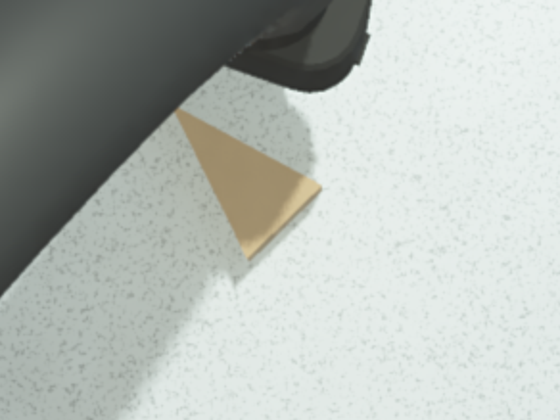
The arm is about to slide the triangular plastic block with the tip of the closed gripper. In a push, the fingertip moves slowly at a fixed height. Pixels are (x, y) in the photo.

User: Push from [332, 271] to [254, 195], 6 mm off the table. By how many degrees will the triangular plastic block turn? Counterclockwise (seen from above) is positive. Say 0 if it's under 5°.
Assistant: 0
